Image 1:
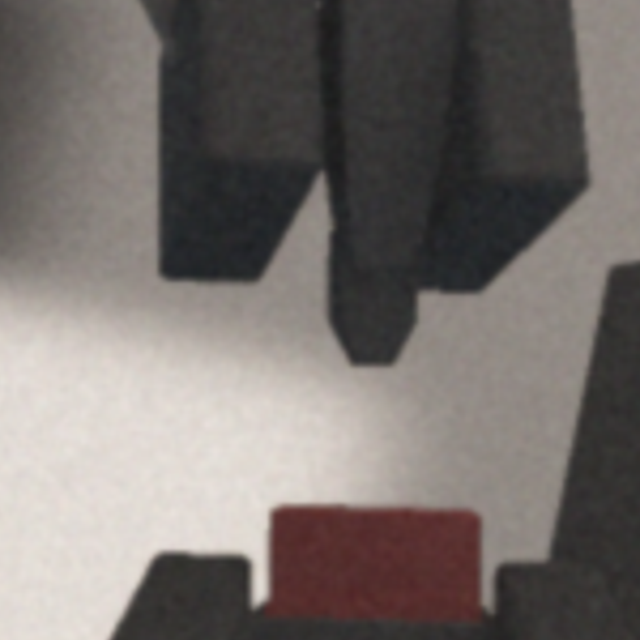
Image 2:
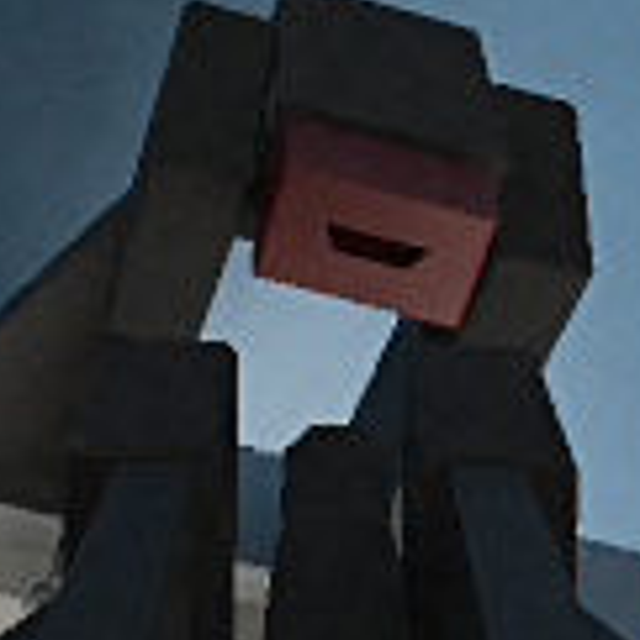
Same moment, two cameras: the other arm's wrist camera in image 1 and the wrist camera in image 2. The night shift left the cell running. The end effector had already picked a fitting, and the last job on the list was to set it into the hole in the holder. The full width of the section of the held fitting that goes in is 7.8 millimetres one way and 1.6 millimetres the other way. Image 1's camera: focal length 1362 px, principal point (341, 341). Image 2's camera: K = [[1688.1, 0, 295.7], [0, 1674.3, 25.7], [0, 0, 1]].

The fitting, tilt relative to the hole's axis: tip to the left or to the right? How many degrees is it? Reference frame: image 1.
1 deg left
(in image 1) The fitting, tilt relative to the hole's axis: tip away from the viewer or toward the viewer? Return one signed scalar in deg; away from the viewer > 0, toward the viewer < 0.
4
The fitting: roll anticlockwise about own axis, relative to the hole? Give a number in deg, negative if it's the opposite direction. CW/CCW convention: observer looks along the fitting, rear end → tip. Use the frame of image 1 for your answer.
16
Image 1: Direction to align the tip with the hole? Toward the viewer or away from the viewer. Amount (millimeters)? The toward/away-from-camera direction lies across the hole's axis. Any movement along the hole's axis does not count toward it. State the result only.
10.0 mm away
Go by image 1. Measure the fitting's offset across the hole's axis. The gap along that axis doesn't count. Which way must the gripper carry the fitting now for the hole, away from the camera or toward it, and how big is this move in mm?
Away from the camera, 10.0 mm.
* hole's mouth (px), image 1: (375, 507)
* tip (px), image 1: (373, 366)
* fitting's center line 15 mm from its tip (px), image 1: (379, 180)
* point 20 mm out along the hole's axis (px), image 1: (380, 279)
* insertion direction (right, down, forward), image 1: [-0.03, 1.00, -0.08]
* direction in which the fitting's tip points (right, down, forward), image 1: [-0.03, 1.00, -0.02]
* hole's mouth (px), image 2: (374, 248)
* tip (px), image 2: (335, 429)
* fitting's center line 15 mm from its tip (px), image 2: (335, 565)
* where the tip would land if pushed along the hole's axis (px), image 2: (333, 349)
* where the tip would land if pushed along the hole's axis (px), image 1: (369, 512)
